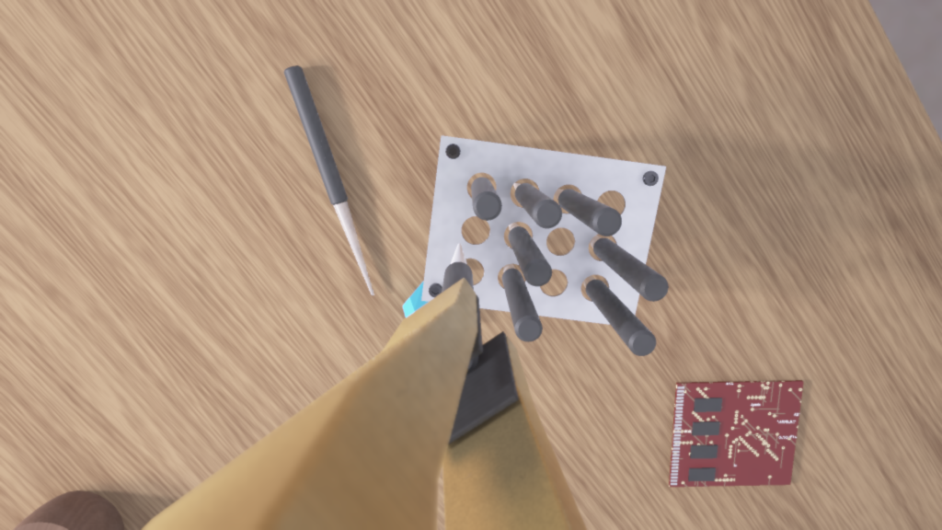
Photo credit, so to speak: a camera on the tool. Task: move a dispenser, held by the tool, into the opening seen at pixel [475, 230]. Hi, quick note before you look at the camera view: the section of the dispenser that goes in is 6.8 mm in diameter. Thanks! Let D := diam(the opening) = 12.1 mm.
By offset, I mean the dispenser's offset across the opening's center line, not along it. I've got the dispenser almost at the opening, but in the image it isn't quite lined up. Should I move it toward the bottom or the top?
top
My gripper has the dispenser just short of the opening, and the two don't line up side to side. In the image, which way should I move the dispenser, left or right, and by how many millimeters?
Right, 6.5 mm
